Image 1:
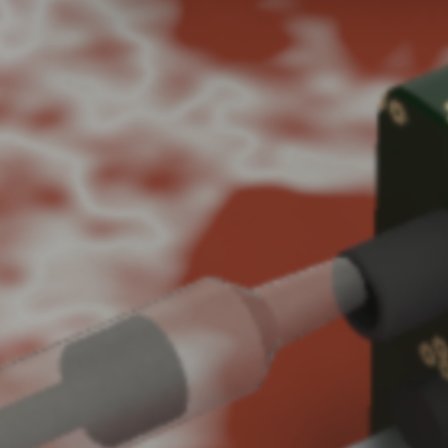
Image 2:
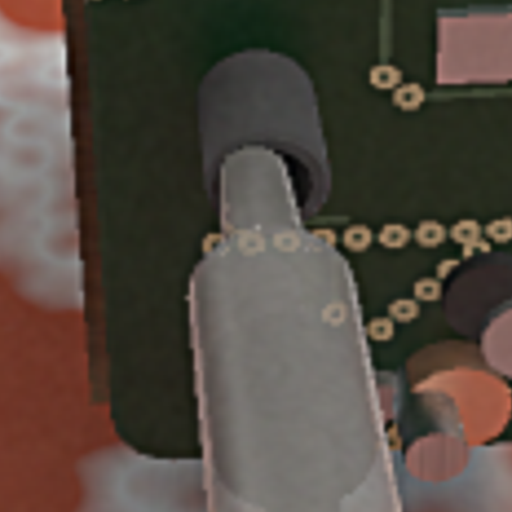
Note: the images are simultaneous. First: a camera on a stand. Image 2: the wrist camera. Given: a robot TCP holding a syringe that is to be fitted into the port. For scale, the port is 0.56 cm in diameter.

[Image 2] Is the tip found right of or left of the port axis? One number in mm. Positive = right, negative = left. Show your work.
Tip at [253, 174], port at [268, 186]
Gap along the axis ≈ 0.2 mm
Pushed straight in, it lands at [253, 172]
Its miss has a component of 13.5 px left
Scale that way ≈ 15.59 px/mm
Offset = 13.5 / 15.59 = 0.9 mm
=> -0.9
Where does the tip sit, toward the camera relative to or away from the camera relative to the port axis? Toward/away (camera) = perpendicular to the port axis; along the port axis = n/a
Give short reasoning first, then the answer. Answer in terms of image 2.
Image 2: tip at [253, 174], port at [268, 186]
Image 1: tip at [349, 281], port at [358, 298]
Let g be the gap along the axis, d the offset away from image 2's camera, and s the offset to the right in image 2
s ≈ -0.9 mm
In image 2 it looks -0.9 mm out along the axis: 0.6 g + 0.8 d = -0.9
In image 1 it looks 0.1 mm out along the axis: 0.87 g + 0.3 d - 0.39 s = 0.1
Solving: g = 0.1 mm, d = -1.2 mm
=> Toward
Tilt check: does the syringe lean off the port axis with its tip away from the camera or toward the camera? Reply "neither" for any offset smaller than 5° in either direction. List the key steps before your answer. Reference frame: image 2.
If it were straight, the syringe would be seen about 36° from end-on
It's seen about 36° from end-on
Its back end leans 36 - 36 = 0°
=> neither
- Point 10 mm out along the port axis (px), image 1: [257, 343]
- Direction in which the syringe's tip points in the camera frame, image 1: [0.76, -0.33, 0.56]
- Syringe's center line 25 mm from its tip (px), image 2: [295, 452]
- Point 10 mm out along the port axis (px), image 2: [284, 285]
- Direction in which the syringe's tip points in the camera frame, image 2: [0.00, -0.46, 0.89]
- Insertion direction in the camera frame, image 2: [0.00, -0.46, 0.89]
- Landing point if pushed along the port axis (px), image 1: [351, 281]
